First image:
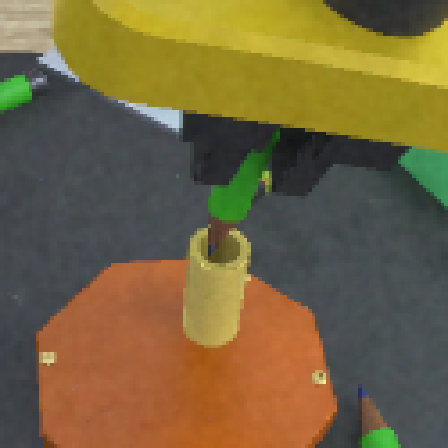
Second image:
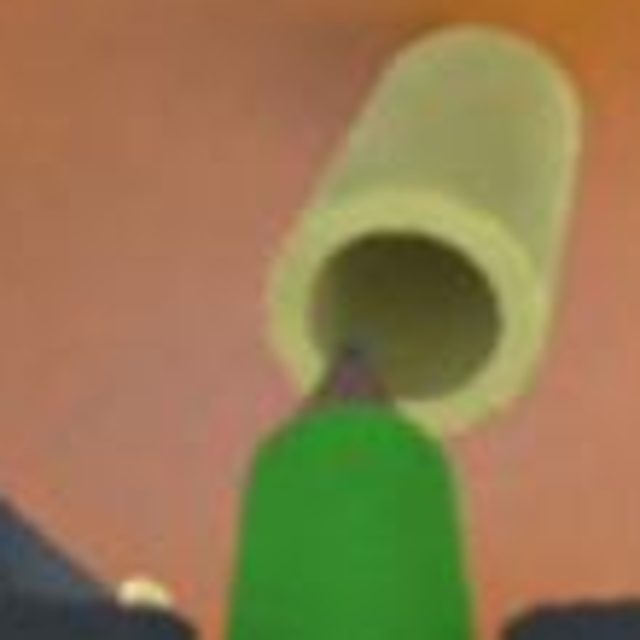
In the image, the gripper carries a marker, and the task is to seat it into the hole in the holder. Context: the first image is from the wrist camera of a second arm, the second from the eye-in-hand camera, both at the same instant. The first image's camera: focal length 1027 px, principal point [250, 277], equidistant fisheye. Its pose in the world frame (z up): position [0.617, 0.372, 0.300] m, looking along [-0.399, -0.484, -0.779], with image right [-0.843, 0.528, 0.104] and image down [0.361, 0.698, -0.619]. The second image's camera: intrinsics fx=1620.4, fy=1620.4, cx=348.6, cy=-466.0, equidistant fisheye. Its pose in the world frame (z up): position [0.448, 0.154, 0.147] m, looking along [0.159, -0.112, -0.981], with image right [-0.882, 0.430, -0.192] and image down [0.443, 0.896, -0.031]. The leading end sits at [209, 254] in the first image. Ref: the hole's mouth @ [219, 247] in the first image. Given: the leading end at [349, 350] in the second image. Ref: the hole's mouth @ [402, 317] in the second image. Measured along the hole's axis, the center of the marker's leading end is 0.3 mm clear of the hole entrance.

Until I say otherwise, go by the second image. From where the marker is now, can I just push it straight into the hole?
Not yet. Swing the marker's rear end 10° to the left and 6° further from the camera, pivoting on its leading end. Shift the marker 2.7 mm to the right and 4.1 mm nearer to the camera. Then guide it straight in.
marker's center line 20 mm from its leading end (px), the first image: [225, 212]
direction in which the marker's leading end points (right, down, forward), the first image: [-0.29, 0.65, 0.71]
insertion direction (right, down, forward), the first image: [-0.10, 0.62, 0.78]
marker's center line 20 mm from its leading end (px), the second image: [349, 478]
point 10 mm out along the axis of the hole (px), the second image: [378, 380]
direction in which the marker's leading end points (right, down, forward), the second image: [0.00, 0.08, 1.00]
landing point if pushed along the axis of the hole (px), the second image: [349, 348]
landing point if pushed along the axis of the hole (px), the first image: [209, 254]
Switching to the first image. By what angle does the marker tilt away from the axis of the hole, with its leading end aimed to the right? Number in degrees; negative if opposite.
-10
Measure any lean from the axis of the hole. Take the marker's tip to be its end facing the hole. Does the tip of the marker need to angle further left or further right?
Further right
